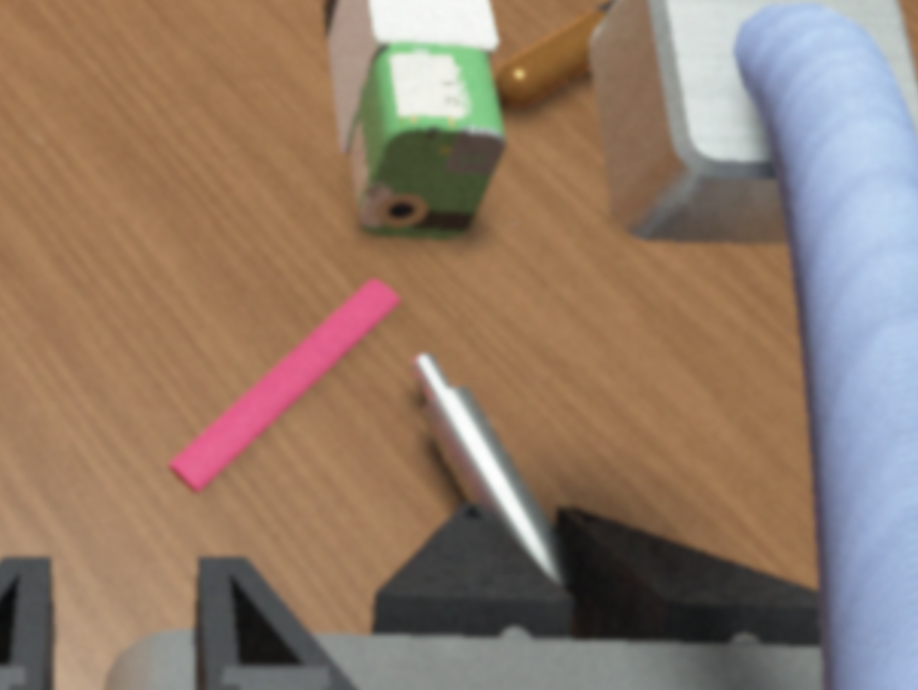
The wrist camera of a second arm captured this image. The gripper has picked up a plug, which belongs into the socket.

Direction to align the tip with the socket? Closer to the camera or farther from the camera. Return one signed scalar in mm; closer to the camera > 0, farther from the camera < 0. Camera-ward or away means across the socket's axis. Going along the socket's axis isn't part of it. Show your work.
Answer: Tip at (420, 359), socket at (401, 210)
Gap along the axis ≈ 39.4 mm
Pushed straight in, it lands at (398, 210)
Its miss has a component of 0.5 px closer to the camera
Scale that way ≈ 2.69 px/mm
Offset = 0.5 / 2.69 = 0.2 mm
=> -0.2
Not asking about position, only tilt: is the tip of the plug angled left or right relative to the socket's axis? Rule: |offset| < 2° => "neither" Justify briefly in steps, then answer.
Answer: Tip at (420, 359)
30 mm back along its center line: (493, 485)
If it were straight, that would be at (439, 493)
The difference has a component of 55.0 px right
At about 5.32 px/mm, that's 55.0 / 5.32 = 10.3 mm
Its rear end leans asin(10.3 / 30) = 20° that way, so its tip points left
=> left
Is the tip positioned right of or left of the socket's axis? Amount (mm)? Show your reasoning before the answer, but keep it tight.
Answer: Tip at (420, 359), socket at (401, 210)
Gap along the axis ≈ 39.4 mm
Pushed straight in, it lands at (398, 210)
Its miss has a component of 2.8 px left
Scale that way ≈ 4.49 px/mm
Offset = 2.8 / 4.49 = 0.6 mm
=> left, 0.6 mm
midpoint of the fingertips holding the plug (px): (516, 528)
